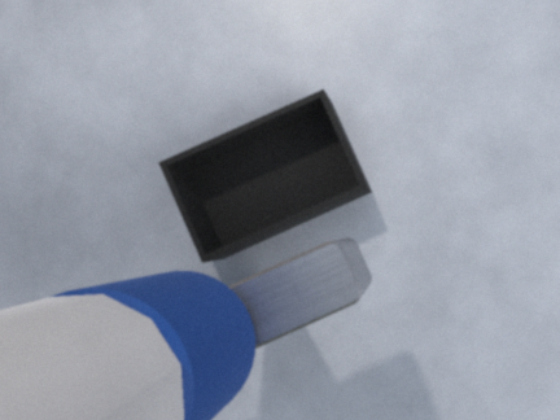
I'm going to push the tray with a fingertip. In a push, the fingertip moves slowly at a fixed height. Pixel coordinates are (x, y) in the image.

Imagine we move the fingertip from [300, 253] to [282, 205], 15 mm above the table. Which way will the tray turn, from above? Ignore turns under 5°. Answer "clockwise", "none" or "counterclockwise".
none
